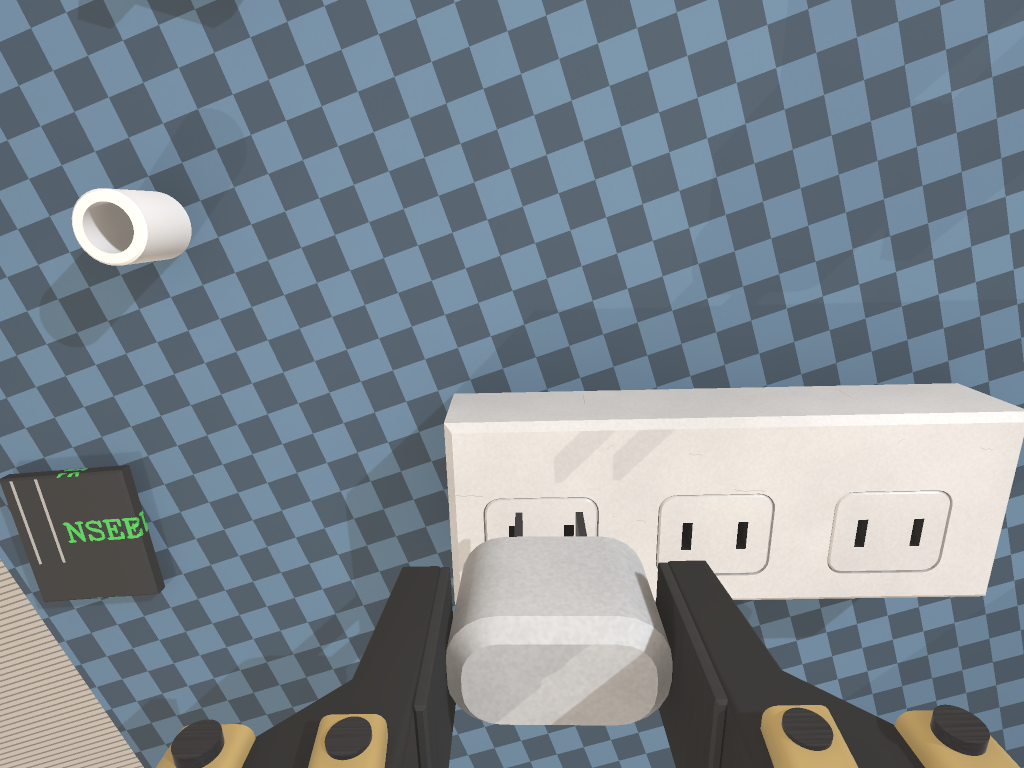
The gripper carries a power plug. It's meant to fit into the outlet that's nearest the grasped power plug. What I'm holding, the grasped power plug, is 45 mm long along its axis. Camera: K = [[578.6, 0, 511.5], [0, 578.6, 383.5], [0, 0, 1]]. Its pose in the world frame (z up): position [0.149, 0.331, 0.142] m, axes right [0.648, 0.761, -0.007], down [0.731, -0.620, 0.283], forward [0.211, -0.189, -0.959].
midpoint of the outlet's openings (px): (541, 539)
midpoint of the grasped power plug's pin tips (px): (549, 524)
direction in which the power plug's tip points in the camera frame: [0.03, -0.26, 0.97]
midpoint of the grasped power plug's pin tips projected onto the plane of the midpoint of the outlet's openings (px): (547, 505)
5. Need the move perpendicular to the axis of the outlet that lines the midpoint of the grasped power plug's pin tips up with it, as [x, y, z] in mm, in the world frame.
[6.0, -6.6, 0.0]
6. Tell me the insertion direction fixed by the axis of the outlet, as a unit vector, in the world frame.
[0.00, 0.00, -1.00]
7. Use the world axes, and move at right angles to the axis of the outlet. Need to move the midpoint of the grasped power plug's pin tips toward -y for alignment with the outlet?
yes
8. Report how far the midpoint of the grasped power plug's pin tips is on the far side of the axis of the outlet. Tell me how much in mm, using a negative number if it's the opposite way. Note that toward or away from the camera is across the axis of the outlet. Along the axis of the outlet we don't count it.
-8.7
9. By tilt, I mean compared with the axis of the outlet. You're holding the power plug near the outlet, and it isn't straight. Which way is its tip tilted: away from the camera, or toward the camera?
away
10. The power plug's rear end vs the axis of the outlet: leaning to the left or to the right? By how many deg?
left, 1°
